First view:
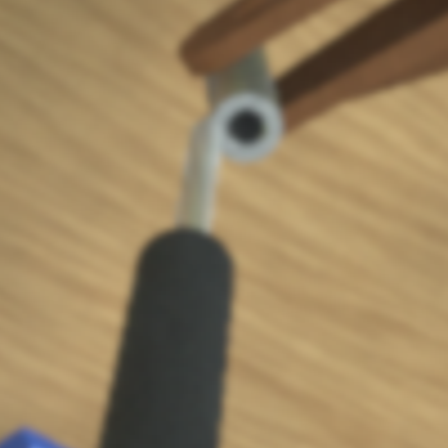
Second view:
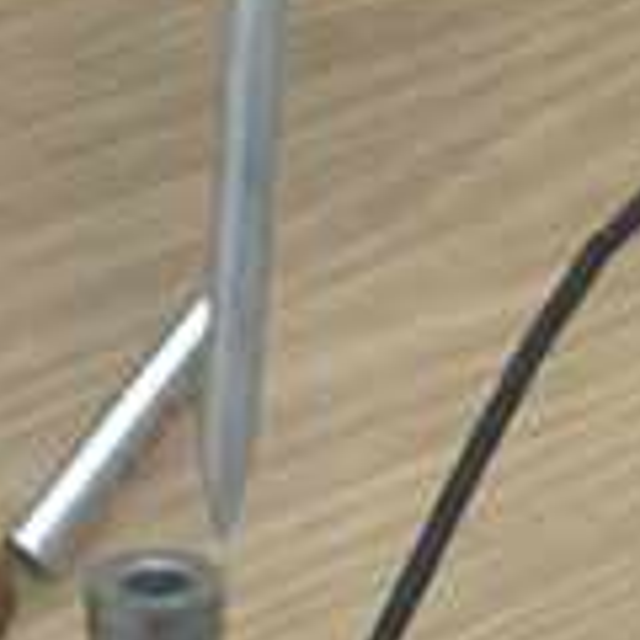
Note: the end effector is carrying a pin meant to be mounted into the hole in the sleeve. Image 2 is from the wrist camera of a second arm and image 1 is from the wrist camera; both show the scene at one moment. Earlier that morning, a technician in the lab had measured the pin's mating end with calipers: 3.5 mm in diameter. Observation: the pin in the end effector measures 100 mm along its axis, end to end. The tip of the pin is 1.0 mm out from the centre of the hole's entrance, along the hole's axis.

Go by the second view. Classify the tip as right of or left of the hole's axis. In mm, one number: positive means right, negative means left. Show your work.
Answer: Tip at (220, 542), hole at (156, 578)
Gap along the axis ≈ 1.0 mm
Pushed straight in, it lands at (220, 558)
Its miss has a component of 64.2 px right
Scale that way ≈ 17.63 px/mm
Offset = 64.2 / 17.63 = 3.6 mm
Final answer: 3.6

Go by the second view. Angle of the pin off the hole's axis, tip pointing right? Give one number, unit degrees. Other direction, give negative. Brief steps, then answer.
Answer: Tip at (220, 542)
20 mm back along its center line: (246, 188)
If it were straight, that would be at (227, 194)
The difference has a component of 19.1 px right
At about 18.97 px/mm, that's 19.1 / 18.97 = 1.0 mm
Its tail end leans asin(1.0 / 20) = 3° that way, so its tip points left
Final answer: -3

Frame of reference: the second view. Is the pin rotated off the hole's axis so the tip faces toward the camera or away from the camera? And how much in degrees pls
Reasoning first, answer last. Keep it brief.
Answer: If it were straight, the pin would be seen about 65° from end-on
It's seen about 70° from end-on
Its tail end leans 70 - 65 = 5° away from the camera, so its tip points toward the camera
Final answer: Toward, 5 deg

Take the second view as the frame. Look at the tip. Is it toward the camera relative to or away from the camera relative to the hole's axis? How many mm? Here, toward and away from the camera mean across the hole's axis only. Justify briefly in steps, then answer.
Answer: The second view: tip at (220, 542), hole at (156, 578)
The first view: tip at (208, 117), hole at (246, 129)
Let g be the gap along the axis, d the offset away from the second view's camera, and s the offset to the right in the second view
s ≈ 3.6 mm
In the second view it looks 2.0 mm out along the axis: 0.9 g + 0.43 d - 0.01 s = 2.0
In the first view it looks -3.9 mm across the axis (right is positive): -0.94 d - 0.35 s = -3.9
Solving: g = 0.9 mm, d = 2.8 mm
Final answer: Away, 2.8 mm

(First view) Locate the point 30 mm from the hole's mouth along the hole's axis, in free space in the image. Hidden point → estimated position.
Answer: (265, 242)

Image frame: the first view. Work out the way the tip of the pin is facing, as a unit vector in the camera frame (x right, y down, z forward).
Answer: [0.09, -0.51, 0.86]

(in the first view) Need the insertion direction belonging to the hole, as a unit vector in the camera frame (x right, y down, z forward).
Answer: [0.00, -0.51, 0.86]

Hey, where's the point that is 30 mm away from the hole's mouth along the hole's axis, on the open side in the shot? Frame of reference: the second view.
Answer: (157, 26)

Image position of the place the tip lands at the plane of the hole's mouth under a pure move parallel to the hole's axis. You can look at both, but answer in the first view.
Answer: (208, 114)
